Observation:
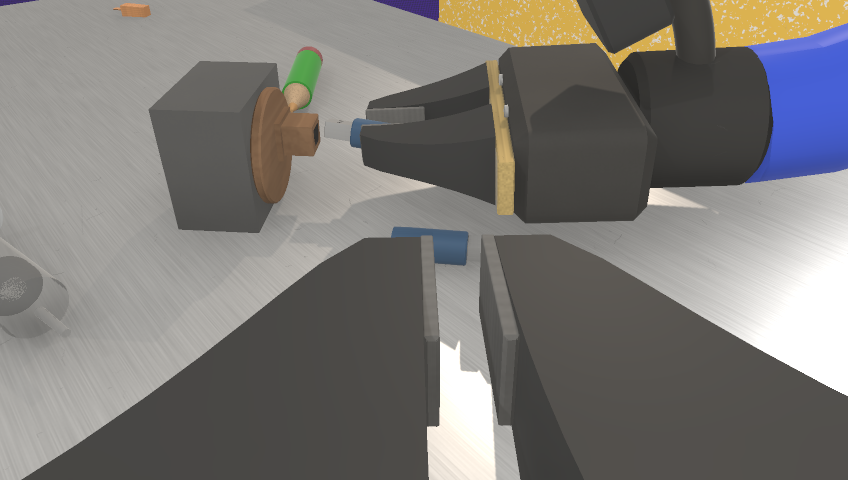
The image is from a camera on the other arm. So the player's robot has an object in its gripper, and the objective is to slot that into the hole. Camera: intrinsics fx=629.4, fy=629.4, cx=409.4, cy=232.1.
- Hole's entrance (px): (316, 134)
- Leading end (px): (326, 127)
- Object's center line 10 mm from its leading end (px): (348, 131)
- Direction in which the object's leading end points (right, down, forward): [-0.98, -0.17, 0.09]
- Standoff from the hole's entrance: 4 mm
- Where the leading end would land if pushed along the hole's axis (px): (318, 127)
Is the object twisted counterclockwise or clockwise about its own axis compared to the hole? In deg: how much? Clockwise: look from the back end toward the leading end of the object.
14 degrees clockwise
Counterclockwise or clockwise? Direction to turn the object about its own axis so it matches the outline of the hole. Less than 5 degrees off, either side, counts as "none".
Counterclockwise
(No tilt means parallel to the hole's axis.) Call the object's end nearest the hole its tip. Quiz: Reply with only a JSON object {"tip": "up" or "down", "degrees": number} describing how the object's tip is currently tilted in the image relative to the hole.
{"tip": "up", "degrees": 7}
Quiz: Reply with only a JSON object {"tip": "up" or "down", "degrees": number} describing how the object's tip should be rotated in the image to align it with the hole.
{"tip": "down", "degrees": 7}
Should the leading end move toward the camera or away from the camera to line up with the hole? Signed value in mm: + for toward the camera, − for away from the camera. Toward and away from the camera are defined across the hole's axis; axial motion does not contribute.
4
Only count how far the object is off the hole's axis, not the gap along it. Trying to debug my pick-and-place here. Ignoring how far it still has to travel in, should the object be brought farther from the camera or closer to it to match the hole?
Closer
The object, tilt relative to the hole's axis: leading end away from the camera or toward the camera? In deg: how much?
2 degrees away
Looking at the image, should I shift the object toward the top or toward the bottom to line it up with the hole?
Shift it toward the bottom of the image.
